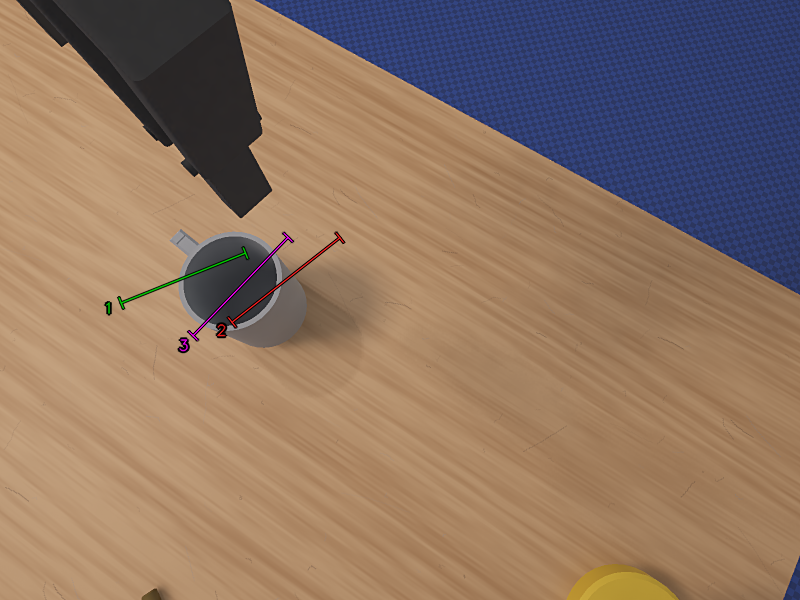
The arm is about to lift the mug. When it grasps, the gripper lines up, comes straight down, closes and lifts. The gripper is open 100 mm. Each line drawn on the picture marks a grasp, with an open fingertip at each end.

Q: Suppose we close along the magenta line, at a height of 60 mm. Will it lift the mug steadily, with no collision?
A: Yes
